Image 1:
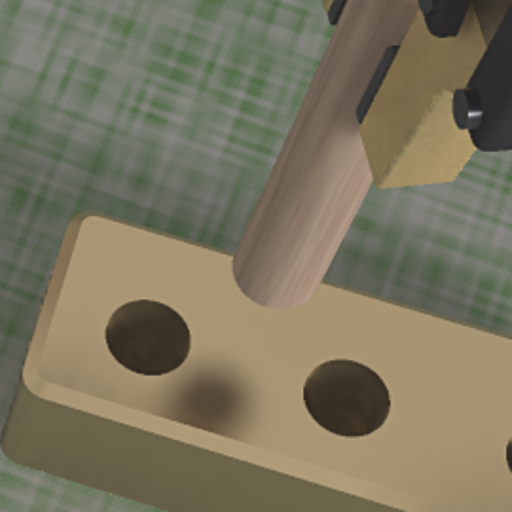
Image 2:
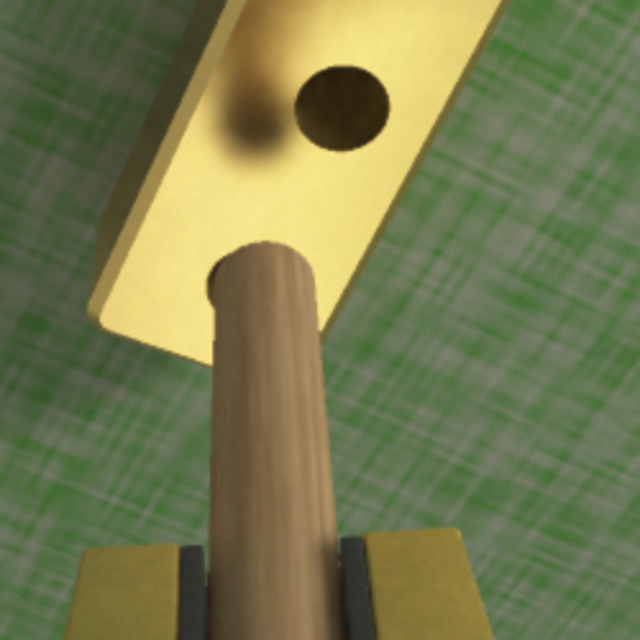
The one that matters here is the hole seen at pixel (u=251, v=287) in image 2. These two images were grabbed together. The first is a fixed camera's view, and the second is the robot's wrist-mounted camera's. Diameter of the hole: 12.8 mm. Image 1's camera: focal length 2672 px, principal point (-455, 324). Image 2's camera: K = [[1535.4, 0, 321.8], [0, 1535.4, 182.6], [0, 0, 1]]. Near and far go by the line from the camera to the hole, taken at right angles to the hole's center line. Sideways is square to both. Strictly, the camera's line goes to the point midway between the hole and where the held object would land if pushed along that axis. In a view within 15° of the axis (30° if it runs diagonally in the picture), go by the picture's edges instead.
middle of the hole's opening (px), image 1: (148, 337)
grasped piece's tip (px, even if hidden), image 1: (274, 273)
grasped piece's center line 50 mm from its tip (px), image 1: (365, 84)
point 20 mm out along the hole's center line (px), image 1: (174, 274)
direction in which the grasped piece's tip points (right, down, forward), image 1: [0.01, 0.46, 0.89]
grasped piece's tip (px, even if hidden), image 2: (264, 280)
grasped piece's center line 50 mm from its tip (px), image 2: (273, 556)
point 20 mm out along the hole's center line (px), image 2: (254, 369)
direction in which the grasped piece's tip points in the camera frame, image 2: [-0.05, -0.47, 0.88]
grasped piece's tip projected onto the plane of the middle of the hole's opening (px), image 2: (260, 199)
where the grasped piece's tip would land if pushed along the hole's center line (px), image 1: (242, 339)
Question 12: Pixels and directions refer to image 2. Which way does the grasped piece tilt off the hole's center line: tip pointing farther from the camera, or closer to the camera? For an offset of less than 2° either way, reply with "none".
none
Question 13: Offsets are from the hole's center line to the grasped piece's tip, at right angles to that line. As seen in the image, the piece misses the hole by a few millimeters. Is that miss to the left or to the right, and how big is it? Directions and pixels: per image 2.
To the right, 2 mm
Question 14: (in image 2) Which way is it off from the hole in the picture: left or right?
Right
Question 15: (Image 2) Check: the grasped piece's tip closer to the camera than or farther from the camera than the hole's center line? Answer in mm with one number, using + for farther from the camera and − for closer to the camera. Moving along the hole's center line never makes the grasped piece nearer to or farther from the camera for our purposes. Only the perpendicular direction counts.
-14
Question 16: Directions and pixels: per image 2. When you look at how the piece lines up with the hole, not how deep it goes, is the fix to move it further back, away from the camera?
Yes
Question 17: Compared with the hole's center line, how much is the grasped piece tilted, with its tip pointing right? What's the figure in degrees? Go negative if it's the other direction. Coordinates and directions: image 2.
1
